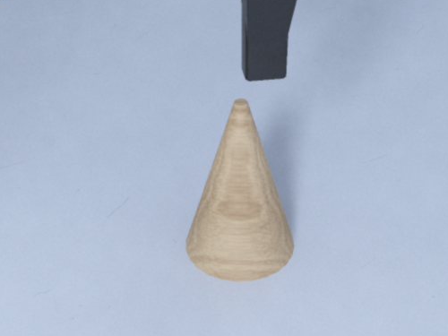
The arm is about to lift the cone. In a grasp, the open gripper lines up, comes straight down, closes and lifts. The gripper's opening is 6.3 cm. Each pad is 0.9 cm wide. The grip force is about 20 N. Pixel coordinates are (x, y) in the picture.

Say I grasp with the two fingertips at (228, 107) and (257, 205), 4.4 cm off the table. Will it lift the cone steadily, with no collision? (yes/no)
yes
